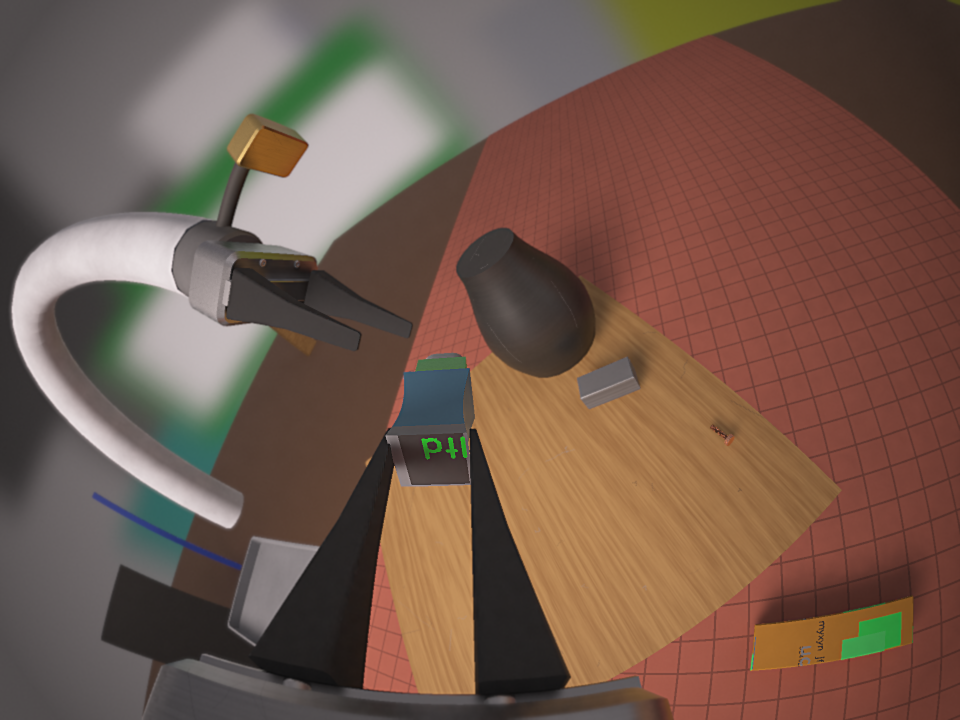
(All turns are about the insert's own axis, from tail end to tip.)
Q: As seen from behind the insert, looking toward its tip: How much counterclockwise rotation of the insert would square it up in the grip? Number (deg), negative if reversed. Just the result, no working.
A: -5
